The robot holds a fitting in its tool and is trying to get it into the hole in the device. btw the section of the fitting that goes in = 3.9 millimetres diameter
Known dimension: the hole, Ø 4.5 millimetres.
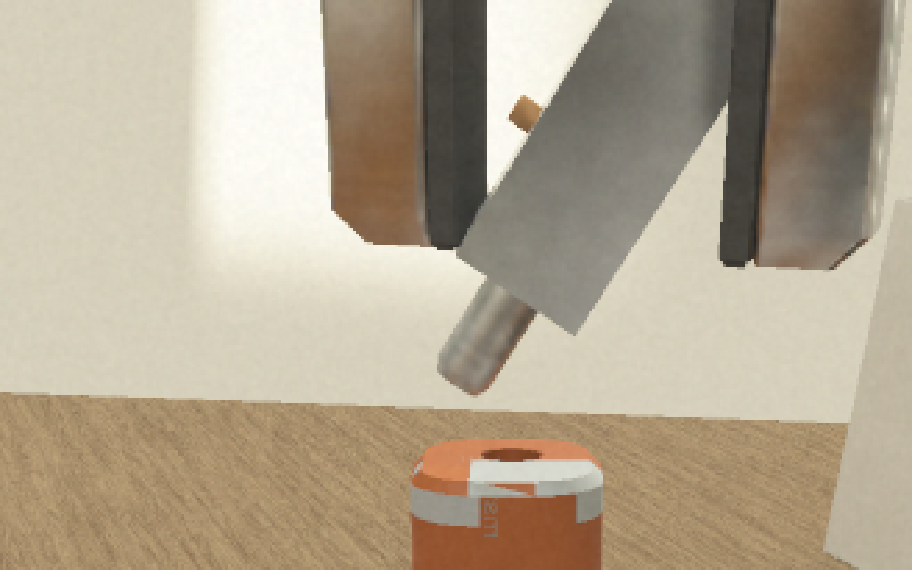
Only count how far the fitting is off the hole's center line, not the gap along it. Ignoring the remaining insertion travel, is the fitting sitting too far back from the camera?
No.
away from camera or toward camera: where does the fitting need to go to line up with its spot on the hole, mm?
away from camera, 10 mm
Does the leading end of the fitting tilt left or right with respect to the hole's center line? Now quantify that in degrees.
Left, 33°
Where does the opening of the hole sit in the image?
x=511, y=454
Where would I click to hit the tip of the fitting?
x=456, y=382
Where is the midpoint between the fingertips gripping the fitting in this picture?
x=597, y=250
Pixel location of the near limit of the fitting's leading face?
x=456, y=386
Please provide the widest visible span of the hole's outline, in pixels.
61 px
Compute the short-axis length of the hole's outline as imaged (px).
13 px
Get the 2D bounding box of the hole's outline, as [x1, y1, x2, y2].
[480, 448, 541, 461]
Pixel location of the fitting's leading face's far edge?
x=457, y=378
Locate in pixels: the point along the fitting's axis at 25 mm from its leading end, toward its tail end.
x=683, y=22
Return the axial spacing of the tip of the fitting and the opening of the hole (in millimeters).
7 mm
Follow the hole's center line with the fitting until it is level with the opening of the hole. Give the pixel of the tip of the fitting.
x=458, y=486
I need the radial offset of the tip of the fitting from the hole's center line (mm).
11 mm
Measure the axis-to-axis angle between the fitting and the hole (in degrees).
33°
